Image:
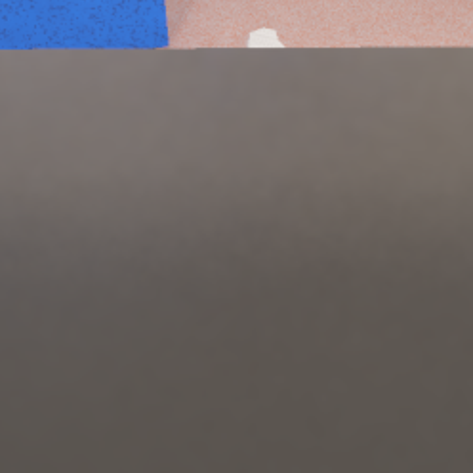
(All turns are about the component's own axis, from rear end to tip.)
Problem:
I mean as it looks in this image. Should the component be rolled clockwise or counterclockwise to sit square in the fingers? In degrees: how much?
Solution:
15° counterclockwise

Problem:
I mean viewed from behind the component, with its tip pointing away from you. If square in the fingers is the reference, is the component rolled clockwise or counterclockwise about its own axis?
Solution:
clockwise

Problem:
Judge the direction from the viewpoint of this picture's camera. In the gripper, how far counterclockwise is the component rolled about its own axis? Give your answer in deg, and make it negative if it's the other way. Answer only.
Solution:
-15
